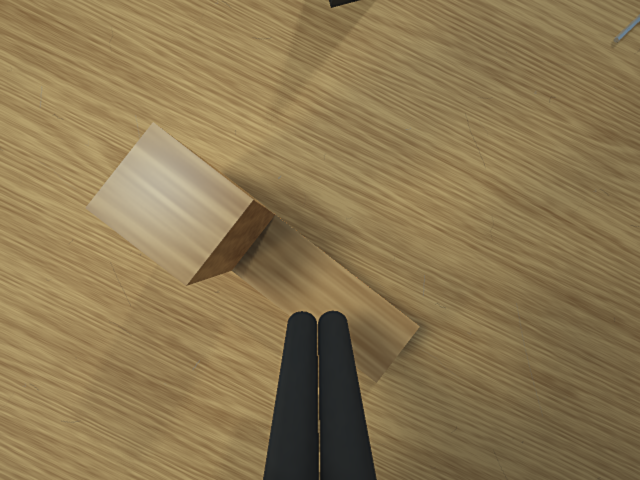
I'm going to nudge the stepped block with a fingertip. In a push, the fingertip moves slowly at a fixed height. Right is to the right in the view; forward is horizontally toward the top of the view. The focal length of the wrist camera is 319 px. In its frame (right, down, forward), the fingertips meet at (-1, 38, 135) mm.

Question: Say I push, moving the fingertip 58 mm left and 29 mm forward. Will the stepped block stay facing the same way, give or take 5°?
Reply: No

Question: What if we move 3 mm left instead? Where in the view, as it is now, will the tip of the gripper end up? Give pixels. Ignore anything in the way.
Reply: (311, 330)
